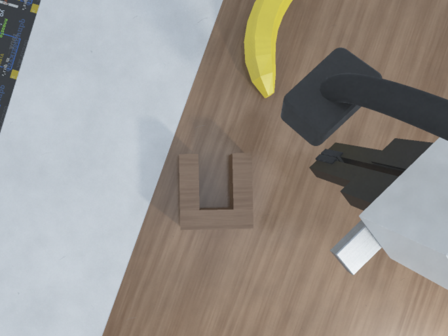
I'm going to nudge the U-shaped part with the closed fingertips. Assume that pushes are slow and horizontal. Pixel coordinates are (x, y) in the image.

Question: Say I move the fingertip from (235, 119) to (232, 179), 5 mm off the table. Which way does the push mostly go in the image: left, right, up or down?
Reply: down

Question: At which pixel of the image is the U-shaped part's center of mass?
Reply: (215, 196)

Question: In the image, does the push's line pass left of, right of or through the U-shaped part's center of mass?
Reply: Right of it

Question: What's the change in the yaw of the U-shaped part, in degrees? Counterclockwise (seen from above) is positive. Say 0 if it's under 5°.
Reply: -24
